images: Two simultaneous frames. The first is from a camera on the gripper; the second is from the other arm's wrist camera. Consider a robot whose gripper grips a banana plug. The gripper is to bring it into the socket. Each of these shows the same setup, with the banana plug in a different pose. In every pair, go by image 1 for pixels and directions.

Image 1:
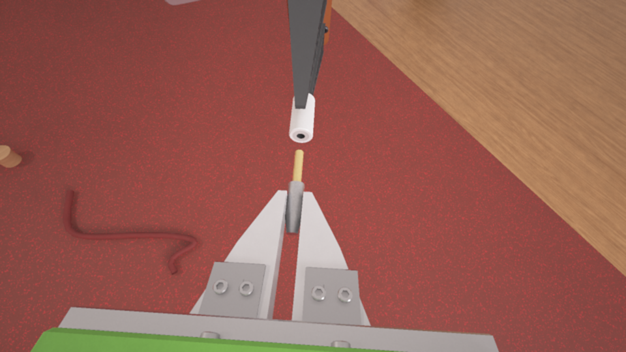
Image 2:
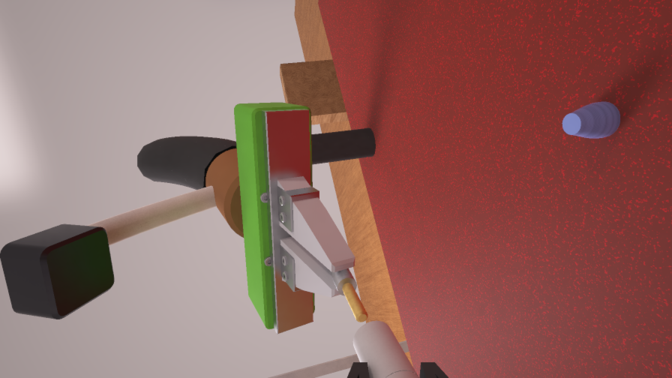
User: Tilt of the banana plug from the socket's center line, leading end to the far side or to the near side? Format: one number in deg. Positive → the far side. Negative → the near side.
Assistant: 0
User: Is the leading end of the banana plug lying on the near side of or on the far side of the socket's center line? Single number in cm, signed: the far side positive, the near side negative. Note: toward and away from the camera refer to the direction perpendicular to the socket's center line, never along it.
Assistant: 0.00

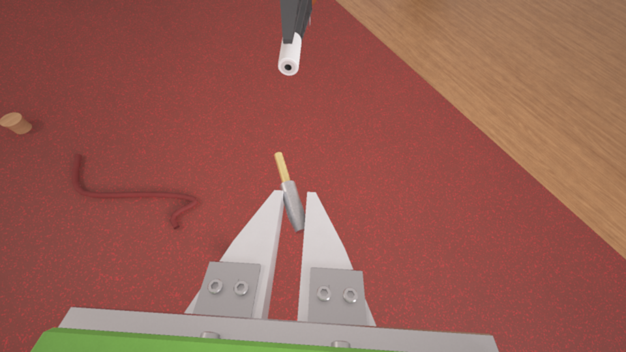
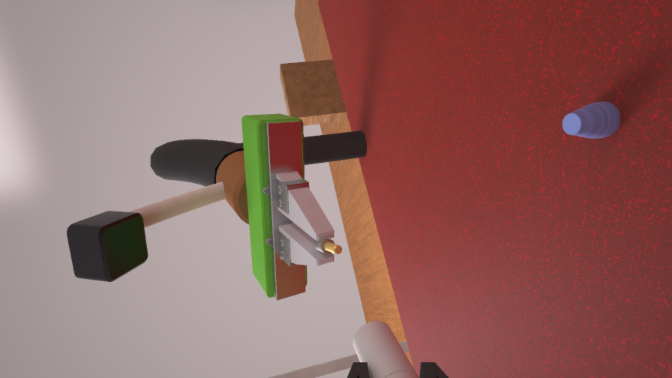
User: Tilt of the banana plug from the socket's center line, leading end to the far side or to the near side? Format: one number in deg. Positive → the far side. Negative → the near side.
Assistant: +6
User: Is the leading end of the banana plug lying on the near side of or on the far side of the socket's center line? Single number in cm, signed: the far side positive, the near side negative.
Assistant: +0.39
